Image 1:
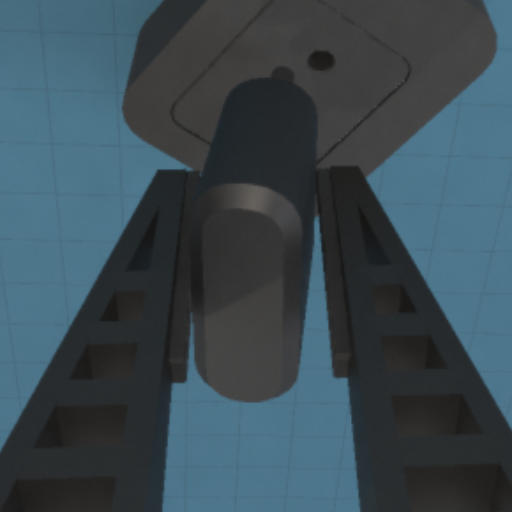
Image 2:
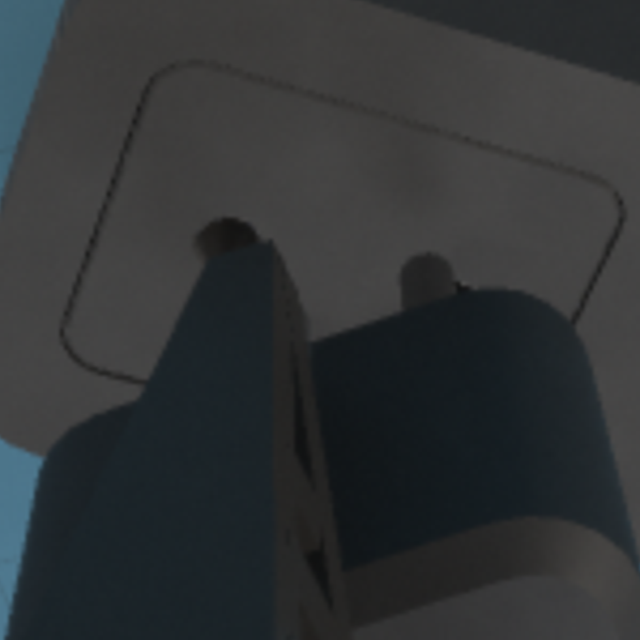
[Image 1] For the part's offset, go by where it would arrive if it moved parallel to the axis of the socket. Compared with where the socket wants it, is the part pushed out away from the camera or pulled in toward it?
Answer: Pushed out

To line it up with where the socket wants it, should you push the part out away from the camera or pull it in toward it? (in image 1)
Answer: Pull in

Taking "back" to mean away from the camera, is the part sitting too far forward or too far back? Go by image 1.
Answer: too far back

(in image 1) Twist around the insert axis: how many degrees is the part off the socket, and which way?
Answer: 38.6°, counterclockwise

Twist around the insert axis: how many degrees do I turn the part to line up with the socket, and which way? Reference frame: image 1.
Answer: 38.6°, clockwise

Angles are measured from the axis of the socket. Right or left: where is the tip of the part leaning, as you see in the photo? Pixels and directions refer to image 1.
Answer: right

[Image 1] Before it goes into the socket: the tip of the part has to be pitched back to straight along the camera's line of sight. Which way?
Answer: Toward the lens

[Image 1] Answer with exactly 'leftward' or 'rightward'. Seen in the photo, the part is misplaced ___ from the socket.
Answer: leftward

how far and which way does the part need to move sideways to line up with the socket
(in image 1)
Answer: 1 mm right

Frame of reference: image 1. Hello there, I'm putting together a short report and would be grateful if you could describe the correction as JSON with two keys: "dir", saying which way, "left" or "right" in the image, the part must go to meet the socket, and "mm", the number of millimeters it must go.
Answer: {"dir": "right", "mm": 1}
